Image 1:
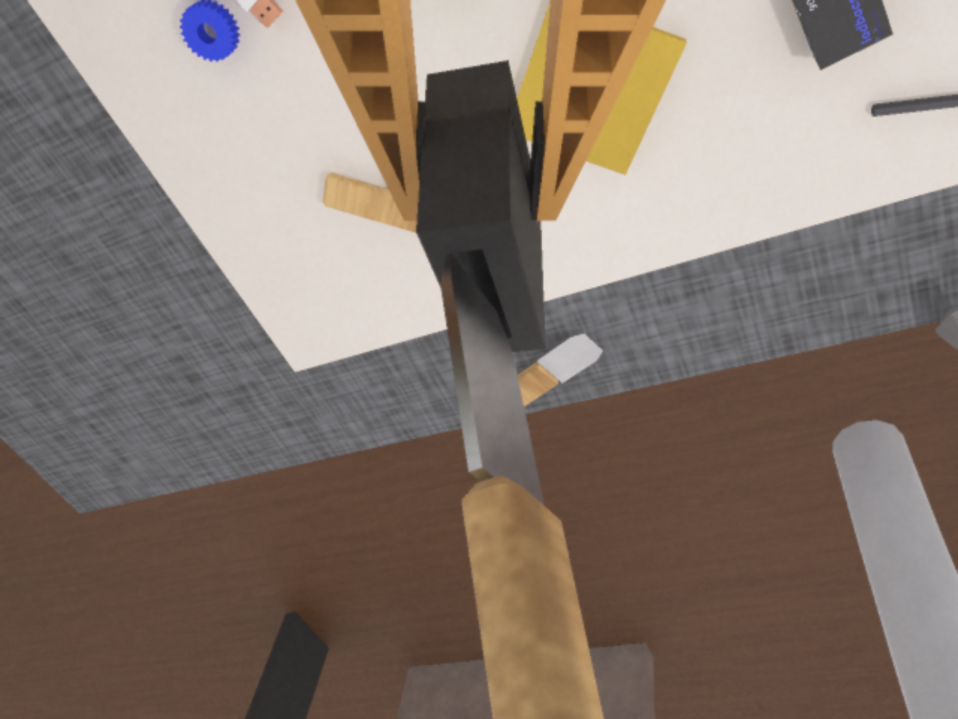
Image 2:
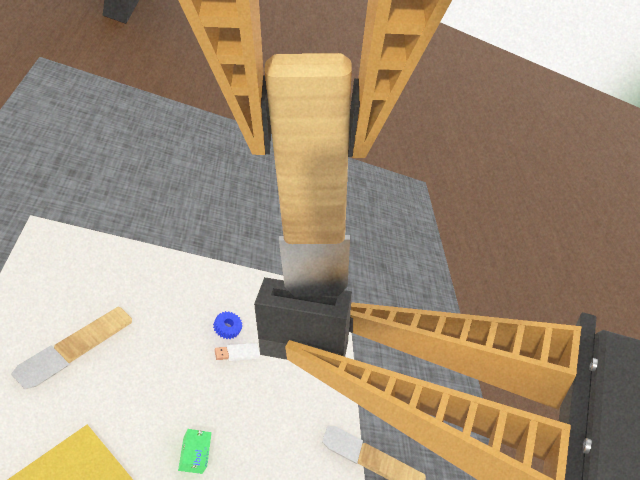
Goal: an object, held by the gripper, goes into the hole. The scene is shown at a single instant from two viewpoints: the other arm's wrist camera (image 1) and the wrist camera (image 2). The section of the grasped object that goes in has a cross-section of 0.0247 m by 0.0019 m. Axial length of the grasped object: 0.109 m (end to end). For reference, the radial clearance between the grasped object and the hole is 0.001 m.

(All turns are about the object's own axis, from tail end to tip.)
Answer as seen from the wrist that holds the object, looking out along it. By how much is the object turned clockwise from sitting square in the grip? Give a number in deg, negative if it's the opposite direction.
0

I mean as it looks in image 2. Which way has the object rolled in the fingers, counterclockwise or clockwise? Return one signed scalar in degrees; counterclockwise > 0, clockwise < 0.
0

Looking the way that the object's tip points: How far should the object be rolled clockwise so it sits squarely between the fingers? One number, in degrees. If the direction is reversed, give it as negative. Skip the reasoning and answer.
0
